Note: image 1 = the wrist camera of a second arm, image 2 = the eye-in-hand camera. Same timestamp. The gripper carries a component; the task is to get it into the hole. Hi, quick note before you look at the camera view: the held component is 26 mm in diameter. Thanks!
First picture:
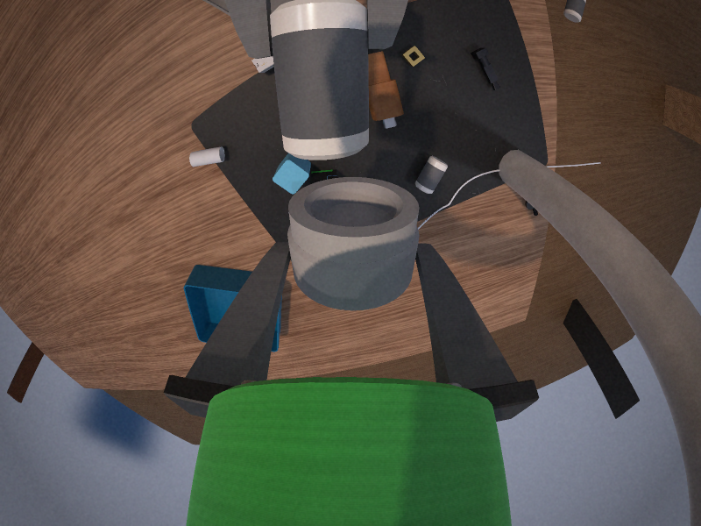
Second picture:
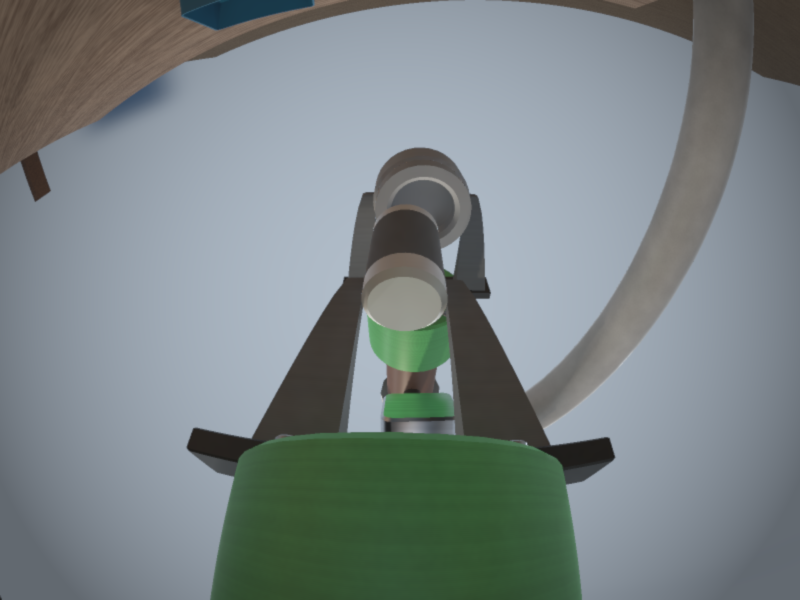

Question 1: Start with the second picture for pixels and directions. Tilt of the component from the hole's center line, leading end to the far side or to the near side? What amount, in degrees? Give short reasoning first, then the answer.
If it were straight, the component would be seen about 28° from end-on
It's seen about 30° from end-on
Its back end leans 30 - 28 = 2° to the far side, so its leading end points to the near side
Answer: 2° to the near side

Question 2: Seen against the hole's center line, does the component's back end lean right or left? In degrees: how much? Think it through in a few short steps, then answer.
Leading end at (405,231)
30 mm back along its center line: (404,276)
If it were straight, that would be at (407,274)
The difference has a component of 3.2 px left
At about 3.05 px/mm, that's 3.2 / 3.05 = 1.0 mm
Its back end leans asin(1.0 / 30) = 2° that way, so its leading end points right
Answer: 2° left

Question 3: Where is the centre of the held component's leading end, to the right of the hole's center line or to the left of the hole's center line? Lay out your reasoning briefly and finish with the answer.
Leading end at (405,231), hole at (423,211)
Gap along the axis ≈ 18.7 mm
Pushed straight in, it lands at (404,212)
Its miss has a component of 18.7 px left
Scale that way ≈ 2.2 px/mm
Offset = 18.7 / 2.2 = 8.5 mm
Answer: Left
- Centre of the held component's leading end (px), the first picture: (326,148)
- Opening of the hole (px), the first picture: (353,200)
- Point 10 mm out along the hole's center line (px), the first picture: (354,173)
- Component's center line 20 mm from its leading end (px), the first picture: (322,84)
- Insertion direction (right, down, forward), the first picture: [0.00, 0.78, 0.63]
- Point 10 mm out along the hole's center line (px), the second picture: (425,221)
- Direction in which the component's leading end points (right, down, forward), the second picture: [0.02, -0.67, 0.74]
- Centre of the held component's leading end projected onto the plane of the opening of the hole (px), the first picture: (328,201)

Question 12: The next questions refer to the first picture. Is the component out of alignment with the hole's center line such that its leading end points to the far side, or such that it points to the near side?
Far side

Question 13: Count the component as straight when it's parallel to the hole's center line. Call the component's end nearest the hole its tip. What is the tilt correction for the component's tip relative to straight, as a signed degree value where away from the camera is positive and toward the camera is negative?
-2°
